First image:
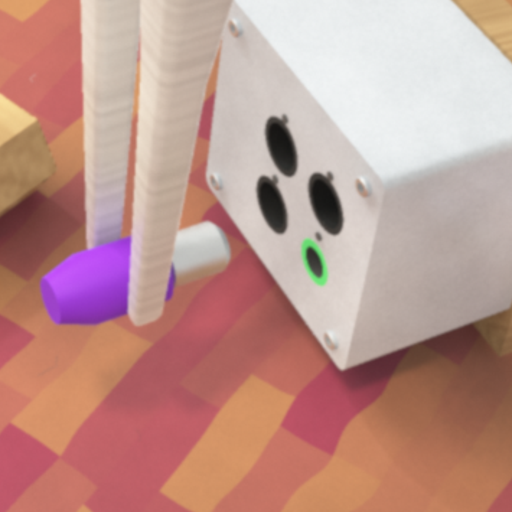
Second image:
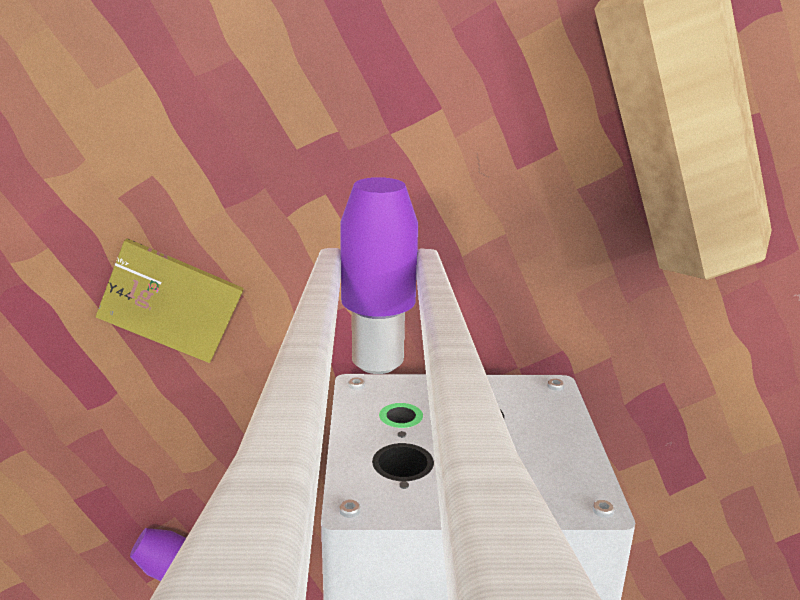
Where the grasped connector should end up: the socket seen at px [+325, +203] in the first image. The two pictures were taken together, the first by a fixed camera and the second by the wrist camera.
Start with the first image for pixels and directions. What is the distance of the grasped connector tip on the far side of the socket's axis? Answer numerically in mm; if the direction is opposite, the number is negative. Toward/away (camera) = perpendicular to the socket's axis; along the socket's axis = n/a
-8.1
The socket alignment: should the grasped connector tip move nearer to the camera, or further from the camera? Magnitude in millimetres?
further, 8.1 mm
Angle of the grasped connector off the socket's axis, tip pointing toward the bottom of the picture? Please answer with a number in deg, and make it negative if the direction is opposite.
0.1
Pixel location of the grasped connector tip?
[221, 244]
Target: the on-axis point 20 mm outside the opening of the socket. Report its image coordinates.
[238, 232]
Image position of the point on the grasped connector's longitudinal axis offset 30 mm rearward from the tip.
[80, 291]
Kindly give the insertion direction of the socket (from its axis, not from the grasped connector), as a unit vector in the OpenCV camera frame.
[0.92, -0.27, 0.29]
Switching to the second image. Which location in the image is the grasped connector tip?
[377, 364]
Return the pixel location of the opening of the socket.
[403, 461]
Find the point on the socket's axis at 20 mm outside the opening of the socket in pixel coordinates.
[405, 382]
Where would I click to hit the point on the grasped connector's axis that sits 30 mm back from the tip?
[379, 218]
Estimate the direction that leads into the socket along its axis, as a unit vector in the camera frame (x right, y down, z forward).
[-0.02, 0.90, 0.43]
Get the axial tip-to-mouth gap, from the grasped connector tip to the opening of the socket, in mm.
27.6 mm
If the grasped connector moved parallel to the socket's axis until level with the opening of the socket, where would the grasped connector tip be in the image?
[376, 478]
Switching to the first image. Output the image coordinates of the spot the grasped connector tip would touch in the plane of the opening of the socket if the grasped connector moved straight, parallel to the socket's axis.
[344, 202]
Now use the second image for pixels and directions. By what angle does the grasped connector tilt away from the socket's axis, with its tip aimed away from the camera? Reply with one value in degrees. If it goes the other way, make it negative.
0.0
